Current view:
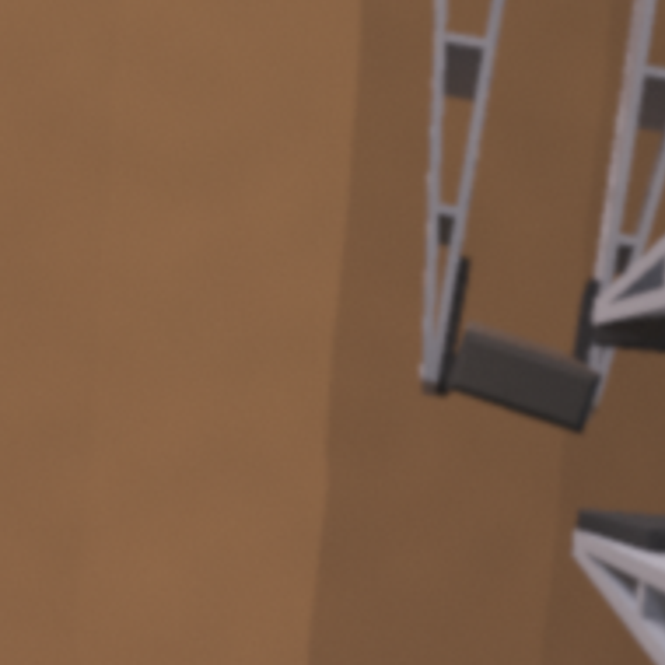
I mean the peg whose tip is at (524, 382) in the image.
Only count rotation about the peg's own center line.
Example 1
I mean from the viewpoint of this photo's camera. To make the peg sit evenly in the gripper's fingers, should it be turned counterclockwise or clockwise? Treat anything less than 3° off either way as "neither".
counterclockwise
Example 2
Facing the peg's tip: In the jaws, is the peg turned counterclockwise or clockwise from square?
clockwise
